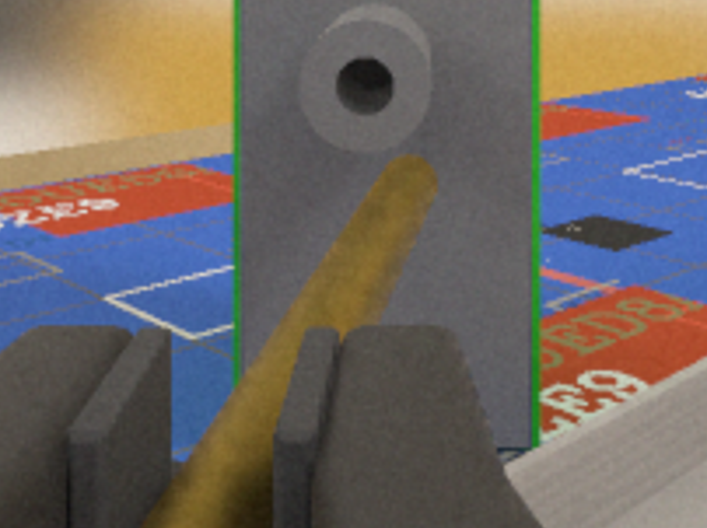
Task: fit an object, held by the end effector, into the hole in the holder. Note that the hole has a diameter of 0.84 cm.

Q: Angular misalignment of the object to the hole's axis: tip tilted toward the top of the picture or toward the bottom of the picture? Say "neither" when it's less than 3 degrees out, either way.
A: neither
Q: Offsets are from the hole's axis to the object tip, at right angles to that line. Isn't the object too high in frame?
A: No
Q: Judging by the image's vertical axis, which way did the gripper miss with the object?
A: Down
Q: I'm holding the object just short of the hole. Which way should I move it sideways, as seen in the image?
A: Left.
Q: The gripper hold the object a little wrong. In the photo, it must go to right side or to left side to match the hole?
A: Left side
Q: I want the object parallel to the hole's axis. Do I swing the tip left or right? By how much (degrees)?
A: Left, 6 degrees
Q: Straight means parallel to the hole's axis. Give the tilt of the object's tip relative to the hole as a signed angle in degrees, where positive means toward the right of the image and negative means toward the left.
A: +6°
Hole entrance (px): x=365, y=86
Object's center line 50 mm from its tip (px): x=343, y=300
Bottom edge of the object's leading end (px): x=409, y=211
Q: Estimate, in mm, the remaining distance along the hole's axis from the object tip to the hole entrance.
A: Can't tell exactly from nearly end-on: roughly 0 to 14 mm. A side view would settle it.
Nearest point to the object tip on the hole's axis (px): x=362, y=94
